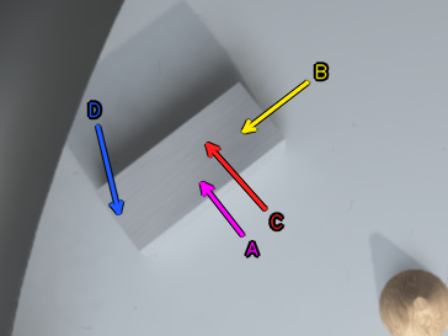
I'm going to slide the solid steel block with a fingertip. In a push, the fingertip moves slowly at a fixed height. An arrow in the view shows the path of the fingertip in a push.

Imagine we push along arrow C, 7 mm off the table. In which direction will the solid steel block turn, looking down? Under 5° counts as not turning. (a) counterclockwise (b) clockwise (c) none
a
